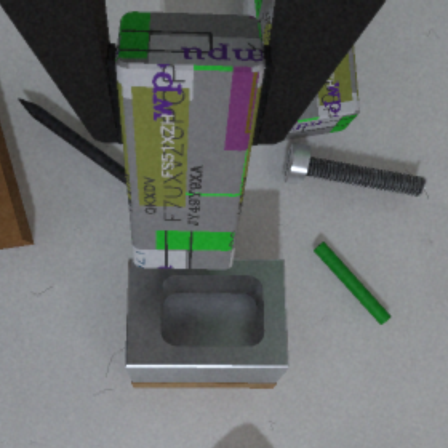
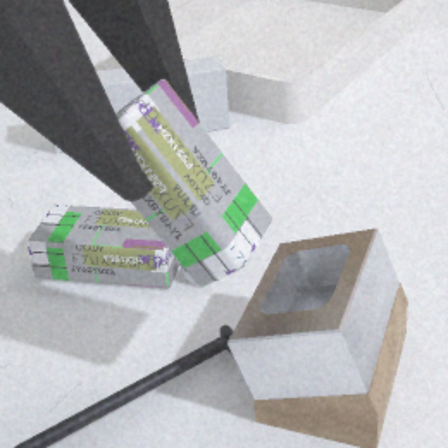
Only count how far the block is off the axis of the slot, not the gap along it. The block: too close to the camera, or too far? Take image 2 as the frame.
Too close
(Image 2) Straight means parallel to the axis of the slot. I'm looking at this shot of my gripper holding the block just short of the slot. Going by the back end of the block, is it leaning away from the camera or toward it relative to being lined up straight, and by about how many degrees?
Away from the camera, 9.8°
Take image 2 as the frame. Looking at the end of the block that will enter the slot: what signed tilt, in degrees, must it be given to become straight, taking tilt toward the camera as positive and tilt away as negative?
-9.8°
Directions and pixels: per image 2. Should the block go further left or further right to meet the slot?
right
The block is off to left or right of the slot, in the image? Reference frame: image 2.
Left
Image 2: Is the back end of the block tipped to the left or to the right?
left
